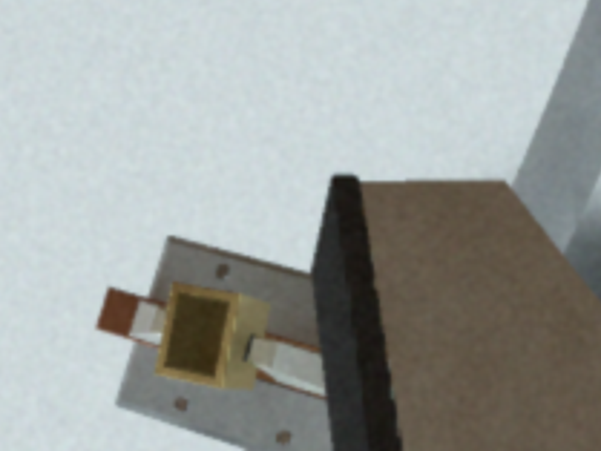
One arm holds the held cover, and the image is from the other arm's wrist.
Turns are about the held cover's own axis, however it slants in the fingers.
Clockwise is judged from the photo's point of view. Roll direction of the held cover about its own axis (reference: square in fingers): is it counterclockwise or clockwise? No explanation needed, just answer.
Counterclockwise
